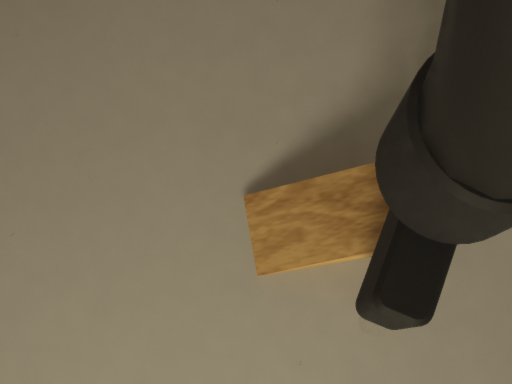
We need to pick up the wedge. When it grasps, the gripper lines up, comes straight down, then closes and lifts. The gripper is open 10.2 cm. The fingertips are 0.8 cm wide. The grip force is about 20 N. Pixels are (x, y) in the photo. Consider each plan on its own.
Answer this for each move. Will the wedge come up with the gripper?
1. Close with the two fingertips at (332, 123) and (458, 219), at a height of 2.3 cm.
No.
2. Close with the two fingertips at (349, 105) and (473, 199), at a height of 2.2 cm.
No.
